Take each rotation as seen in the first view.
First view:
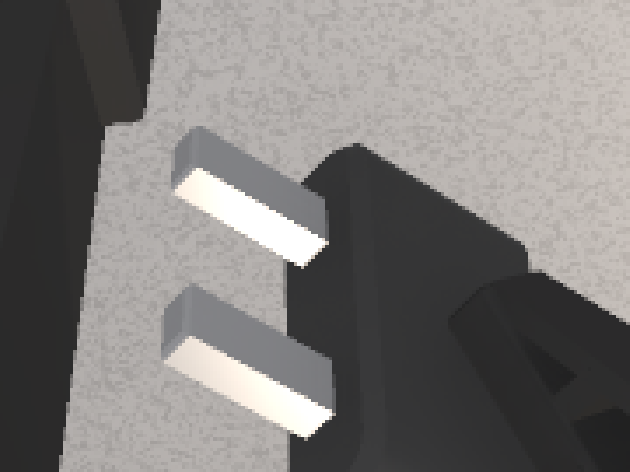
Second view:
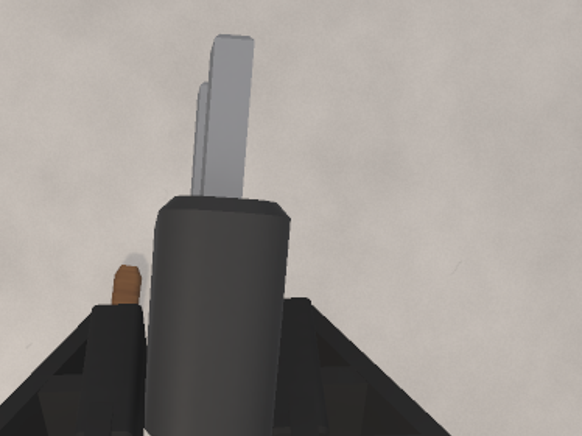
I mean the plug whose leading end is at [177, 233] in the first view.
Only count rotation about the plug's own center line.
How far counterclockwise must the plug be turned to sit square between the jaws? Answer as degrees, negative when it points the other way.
-5
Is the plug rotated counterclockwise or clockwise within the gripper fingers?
Counterclockwise
